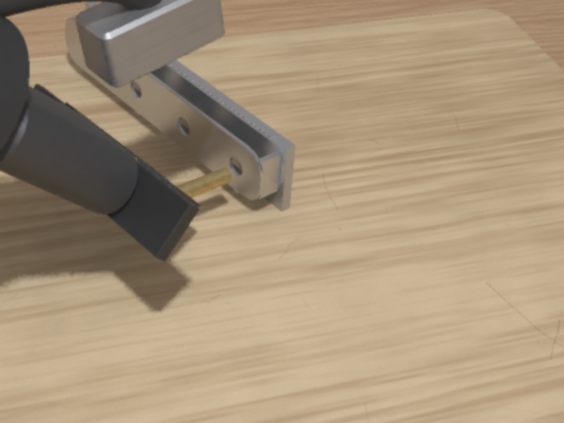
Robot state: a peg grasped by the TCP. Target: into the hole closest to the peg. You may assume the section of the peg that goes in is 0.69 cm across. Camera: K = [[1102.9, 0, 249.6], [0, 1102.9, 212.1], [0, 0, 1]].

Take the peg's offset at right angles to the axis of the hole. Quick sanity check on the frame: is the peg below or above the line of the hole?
Below
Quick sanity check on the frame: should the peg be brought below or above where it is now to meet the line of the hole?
Above
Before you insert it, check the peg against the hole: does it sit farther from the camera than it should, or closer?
Closer
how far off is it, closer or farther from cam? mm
closer, 4.0 mm
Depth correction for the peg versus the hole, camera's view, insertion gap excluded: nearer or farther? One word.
farther
